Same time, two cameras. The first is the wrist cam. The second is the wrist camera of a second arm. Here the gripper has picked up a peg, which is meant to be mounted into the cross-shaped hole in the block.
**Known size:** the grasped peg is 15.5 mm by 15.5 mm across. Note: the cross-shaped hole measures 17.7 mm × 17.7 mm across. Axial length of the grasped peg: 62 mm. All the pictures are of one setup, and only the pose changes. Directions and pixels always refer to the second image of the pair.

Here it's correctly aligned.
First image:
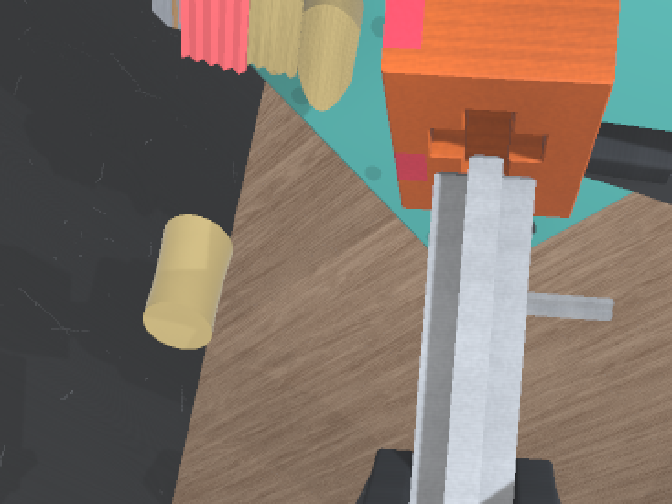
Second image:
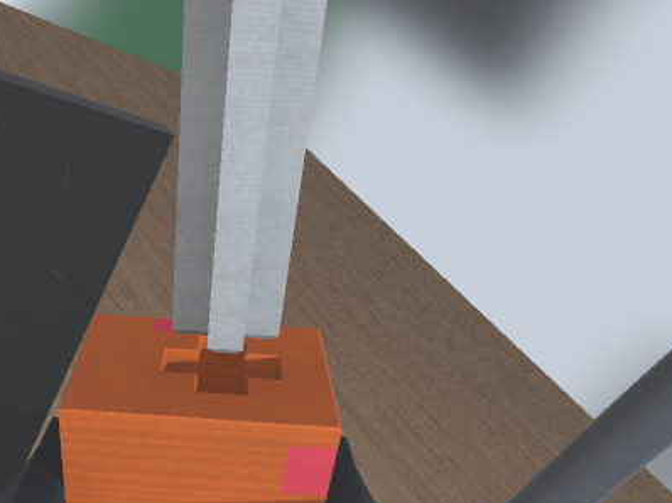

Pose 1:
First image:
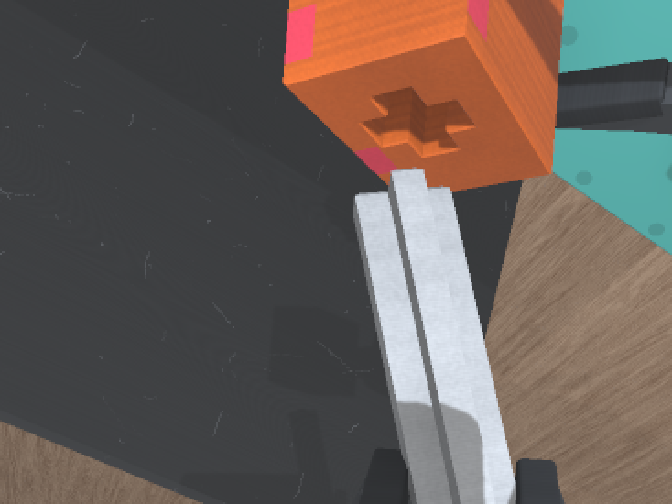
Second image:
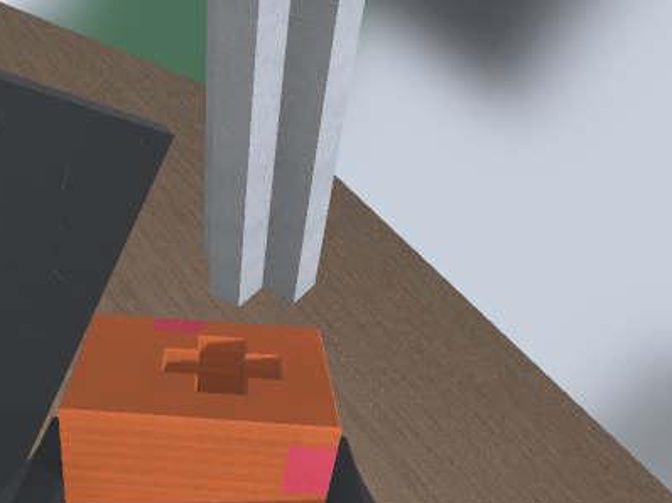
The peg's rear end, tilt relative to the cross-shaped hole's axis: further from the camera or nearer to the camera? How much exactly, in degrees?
Nearer, 16.5°
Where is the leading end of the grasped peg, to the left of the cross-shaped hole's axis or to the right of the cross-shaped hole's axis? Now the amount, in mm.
Right, 4 mm
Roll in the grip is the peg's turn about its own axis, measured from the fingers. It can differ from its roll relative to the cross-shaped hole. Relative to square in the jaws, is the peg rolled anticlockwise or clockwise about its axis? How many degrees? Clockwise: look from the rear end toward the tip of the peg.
Clockwise, 10.8°

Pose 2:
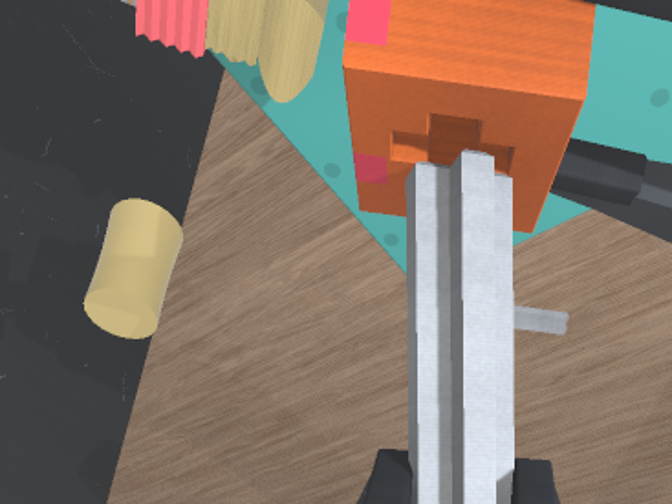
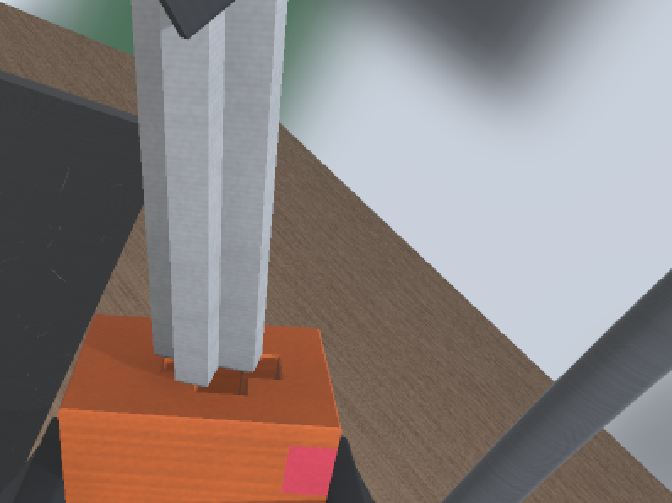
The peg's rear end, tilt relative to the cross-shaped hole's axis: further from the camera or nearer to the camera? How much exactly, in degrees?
Nearer, 7.1°
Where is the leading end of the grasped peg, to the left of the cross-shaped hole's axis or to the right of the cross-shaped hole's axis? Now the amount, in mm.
Left, 2 mm
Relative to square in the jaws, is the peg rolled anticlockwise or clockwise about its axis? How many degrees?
Clockwise, 20.3°

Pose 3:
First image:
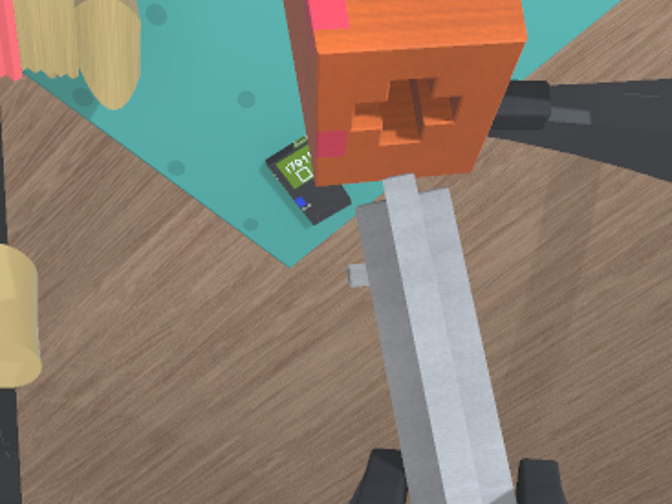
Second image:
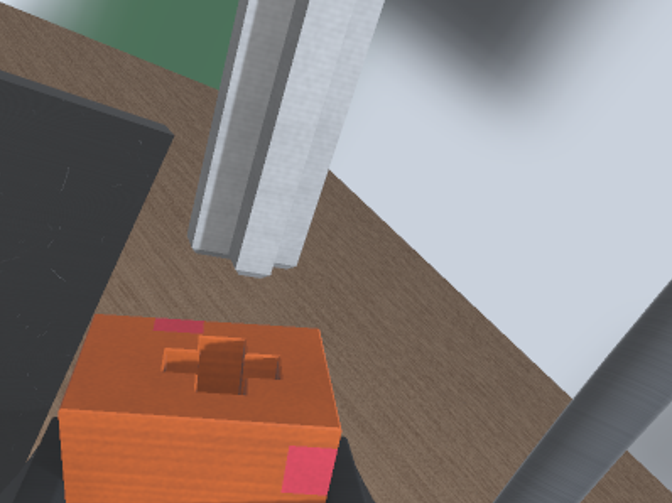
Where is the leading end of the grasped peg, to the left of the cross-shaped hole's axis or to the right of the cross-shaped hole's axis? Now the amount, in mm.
Right, 1 mm
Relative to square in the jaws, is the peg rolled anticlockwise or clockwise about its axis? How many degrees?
Anticlockwise, 2.3°

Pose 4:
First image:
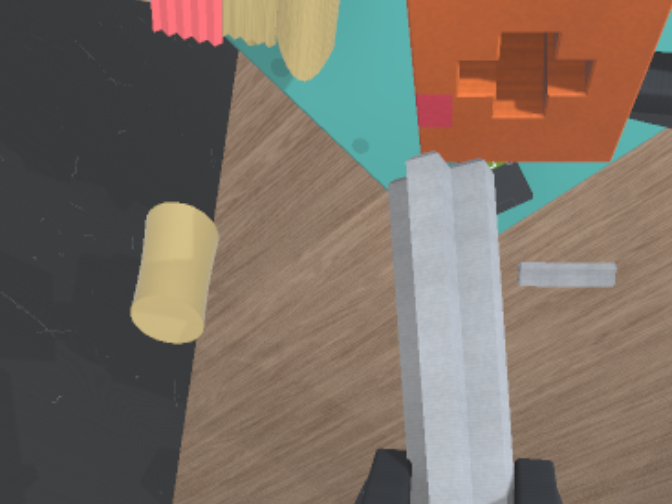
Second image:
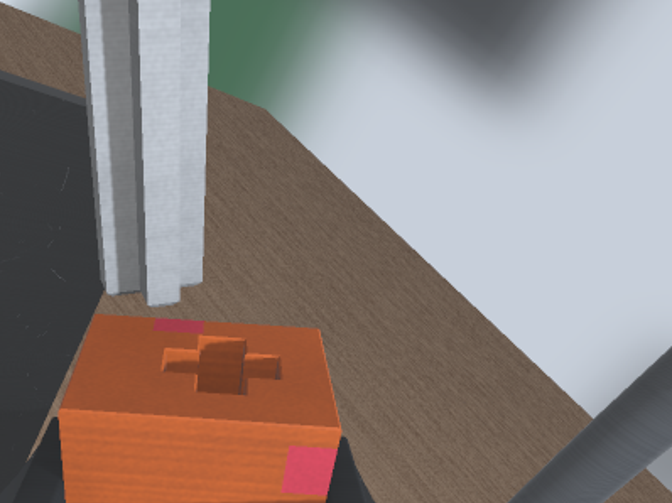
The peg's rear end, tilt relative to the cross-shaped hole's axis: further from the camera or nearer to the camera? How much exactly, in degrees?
Nearer, 4.5°
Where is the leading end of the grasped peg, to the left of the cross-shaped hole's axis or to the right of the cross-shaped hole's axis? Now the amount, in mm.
Left, 12 mm
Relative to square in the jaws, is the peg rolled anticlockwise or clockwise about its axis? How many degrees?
Anticlockwise, 18.9°
